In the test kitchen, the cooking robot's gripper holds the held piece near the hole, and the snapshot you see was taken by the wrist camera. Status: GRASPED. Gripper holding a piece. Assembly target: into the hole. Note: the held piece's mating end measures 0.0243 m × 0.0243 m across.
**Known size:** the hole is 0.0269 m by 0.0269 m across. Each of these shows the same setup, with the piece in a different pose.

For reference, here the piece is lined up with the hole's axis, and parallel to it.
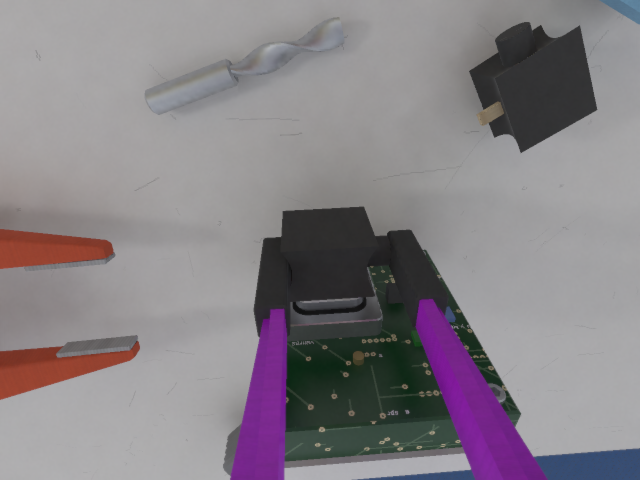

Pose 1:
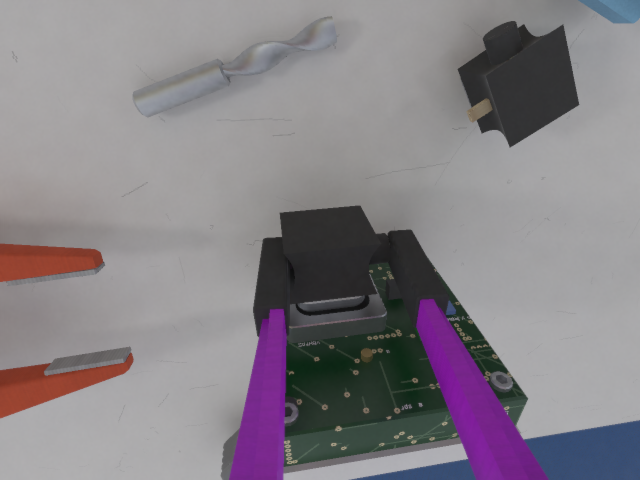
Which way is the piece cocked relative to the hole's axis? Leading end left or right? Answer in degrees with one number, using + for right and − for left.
0

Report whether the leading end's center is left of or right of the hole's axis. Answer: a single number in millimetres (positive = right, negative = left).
-0.7

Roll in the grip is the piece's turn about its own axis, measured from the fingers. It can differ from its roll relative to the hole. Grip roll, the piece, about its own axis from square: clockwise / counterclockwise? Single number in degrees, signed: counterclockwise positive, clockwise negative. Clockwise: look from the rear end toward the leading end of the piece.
5
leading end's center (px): (327, 288)
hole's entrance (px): (329, 288)
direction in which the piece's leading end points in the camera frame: [0.03, 0.85, 0.52]

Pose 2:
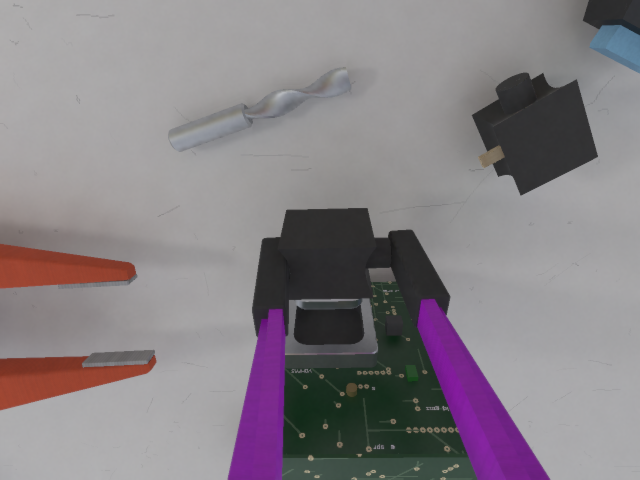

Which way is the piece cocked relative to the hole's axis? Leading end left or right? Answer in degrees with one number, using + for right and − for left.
0

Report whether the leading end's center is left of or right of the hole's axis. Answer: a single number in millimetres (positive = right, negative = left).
0.3

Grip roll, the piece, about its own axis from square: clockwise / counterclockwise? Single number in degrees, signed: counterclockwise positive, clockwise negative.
-4
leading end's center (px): (328, 288)
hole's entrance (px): (328, 318)
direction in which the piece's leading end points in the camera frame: [0.03, 0.86, 0.51]

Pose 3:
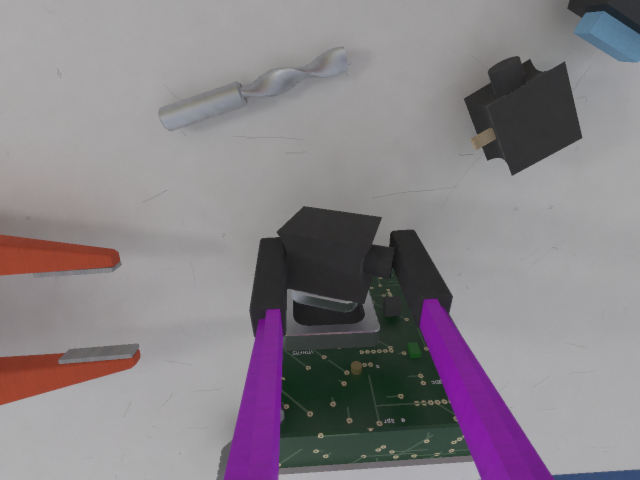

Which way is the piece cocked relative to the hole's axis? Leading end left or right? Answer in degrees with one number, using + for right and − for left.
-3

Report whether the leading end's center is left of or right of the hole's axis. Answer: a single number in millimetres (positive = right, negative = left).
0.4

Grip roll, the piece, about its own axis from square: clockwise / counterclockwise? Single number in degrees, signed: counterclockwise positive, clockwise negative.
-20
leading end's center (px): (328, 290)
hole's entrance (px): (327, 301)
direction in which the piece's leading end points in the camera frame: [-0.05, 0.91, 0.41]

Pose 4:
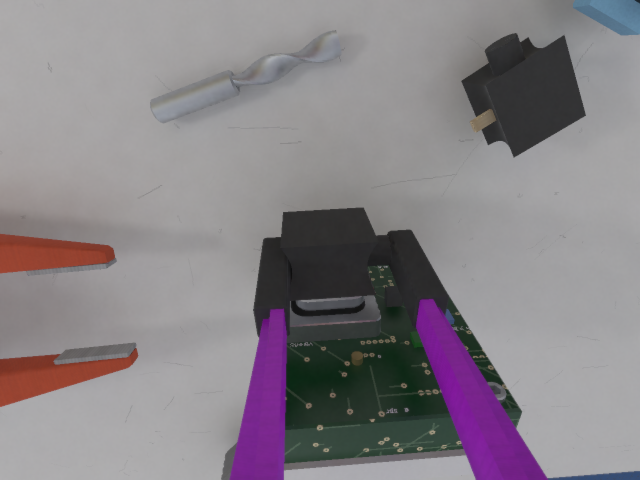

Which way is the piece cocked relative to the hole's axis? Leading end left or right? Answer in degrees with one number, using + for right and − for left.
0

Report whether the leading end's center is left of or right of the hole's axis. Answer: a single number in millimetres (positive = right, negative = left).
0.7

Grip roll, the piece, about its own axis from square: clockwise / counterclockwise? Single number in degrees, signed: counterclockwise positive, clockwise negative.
0
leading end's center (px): (328, 289)
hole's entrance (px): (326, 291)
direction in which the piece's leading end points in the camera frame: [0.04, 0.88, 0.46]

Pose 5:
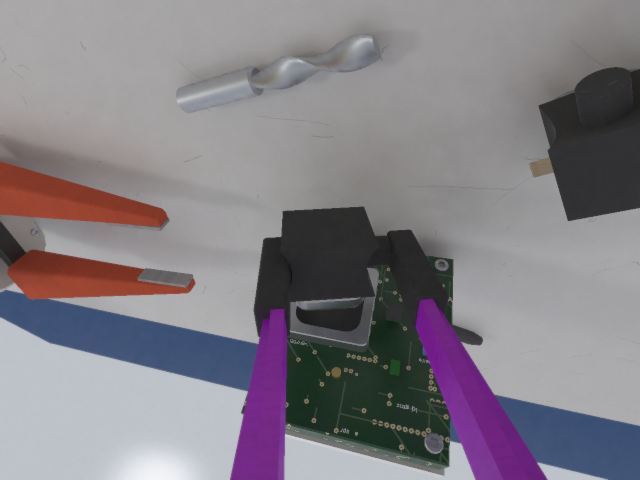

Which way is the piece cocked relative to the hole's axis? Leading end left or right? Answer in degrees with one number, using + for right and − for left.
-5

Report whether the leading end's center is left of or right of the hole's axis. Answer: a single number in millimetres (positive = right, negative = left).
-1.1

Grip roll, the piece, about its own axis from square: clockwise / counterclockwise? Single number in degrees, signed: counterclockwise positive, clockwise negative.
0
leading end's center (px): (327, 288)
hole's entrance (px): (331, 297)
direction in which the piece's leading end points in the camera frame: [0.03, 0.85, 0.52]

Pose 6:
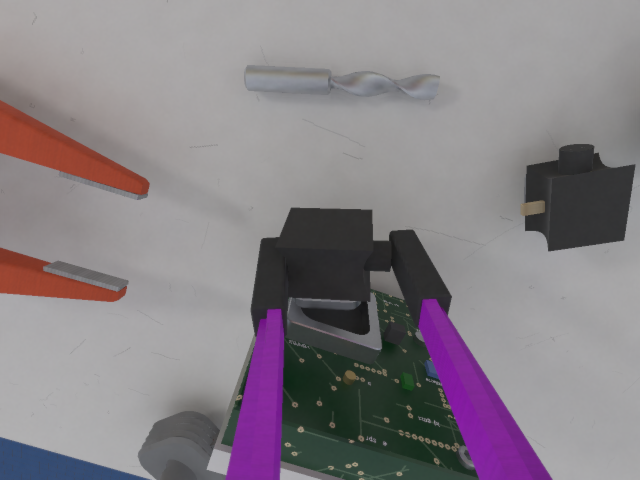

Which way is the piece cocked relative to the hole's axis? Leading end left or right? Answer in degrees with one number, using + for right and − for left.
19

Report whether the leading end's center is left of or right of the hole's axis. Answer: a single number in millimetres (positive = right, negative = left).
-5.1

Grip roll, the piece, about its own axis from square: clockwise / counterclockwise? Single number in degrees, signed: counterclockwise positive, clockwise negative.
-10
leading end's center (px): (328, 288)
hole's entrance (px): (336, 304)
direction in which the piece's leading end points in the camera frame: [0.03, 0.85, 0.52]

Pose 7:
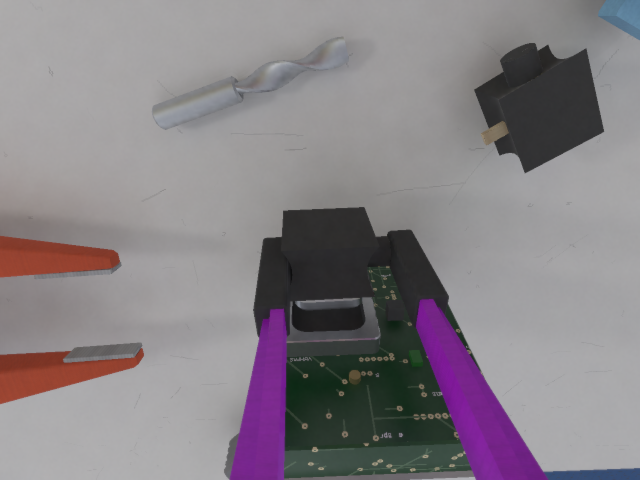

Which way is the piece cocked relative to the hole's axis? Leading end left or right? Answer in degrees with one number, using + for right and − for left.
-1

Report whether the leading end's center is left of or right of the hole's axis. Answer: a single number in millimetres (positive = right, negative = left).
0.1

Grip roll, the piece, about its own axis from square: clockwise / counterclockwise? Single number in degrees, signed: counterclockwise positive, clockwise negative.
0
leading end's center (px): (327, 288)
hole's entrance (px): (327, 304)
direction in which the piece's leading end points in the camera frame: [0.02, 0.86, 0.52]
